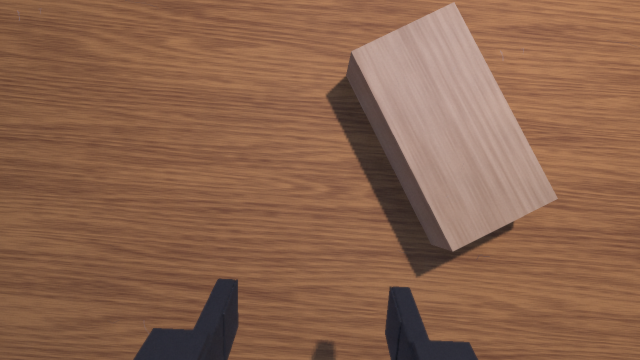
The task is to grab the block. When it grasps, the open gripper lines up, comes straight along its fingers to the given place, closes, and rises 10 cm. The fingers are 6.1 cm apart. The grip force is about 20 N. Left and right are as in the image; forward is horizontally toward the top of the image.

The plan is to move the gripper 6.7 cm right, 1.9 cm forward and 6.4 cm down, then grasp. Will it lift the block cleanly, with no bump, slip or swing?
No.

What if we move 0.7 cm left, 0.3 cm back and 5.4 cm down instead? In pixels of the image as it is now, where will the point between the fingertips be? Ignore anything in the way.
(301, 287)

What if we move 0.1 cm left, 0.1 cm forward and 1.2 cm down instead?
(310, 296)

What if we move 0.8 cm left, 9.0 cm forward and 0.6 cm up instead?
(292, 86)

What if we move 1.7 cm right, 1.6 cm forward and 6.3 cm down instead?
(344, 250)

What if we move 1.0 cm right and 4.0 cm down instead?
(333, 287)

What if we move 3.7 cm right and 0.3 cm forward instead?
(402, 300)
